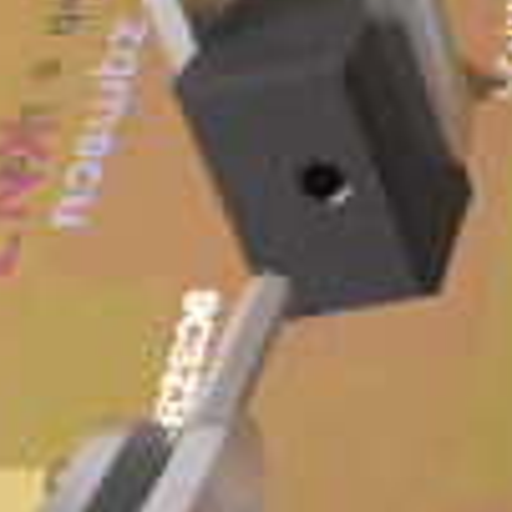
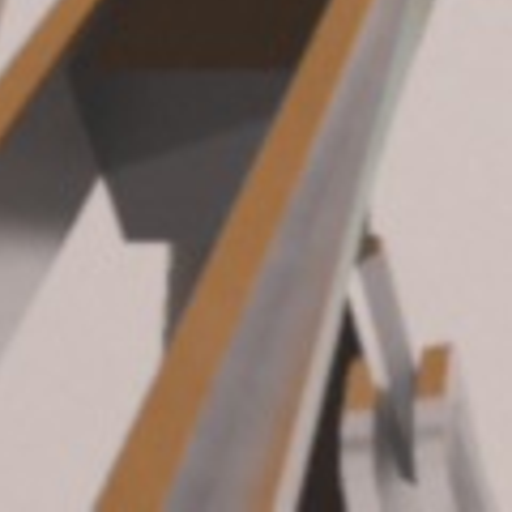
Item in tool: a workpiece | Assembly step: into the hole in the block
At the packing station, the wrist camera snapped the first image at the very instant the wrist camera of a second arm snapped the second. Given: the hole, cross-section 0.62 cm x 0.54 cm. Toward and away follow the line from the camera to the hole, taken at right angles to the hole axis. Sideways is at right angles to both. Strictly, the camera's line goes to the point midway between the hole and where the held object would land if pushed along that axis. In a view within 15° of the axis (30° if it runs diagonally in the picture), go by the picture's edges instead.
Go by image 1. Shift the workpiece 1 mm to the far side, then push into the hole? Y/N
No. Roll the workpiece 10° counterclockwise, as seen from its rear end. Then make that move, and slide it straight in.
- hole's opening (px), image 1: (322, 183)
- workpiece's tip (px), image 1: (271, 289)
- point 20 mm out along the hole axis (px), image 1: (275, 278)
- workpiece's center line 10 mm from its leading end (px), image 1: (245, 345)
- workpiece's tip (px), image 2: (360, 248)
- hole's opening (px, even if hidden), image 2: (326, 111)
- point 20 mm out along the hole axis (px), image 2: (351, 223)
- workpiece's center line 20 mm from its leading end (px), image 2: (387, 347)
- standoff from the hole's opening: 23 mm
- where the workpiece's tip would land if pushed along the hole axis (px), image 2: (331, 117)
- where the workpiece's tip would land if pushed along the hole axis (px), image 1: (327, 176)
